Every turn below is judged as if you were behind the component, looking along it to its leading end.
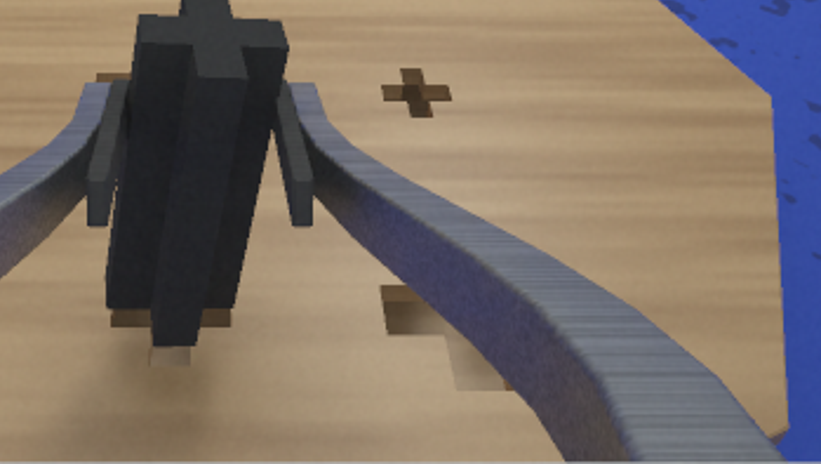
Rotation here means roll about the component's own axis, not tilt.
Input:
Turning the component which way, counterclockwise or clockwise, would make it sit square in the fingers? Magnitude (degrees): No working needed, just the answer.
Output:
7 deg clockwise
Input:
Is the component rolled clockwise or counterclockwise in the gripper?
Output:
Counterclockwise
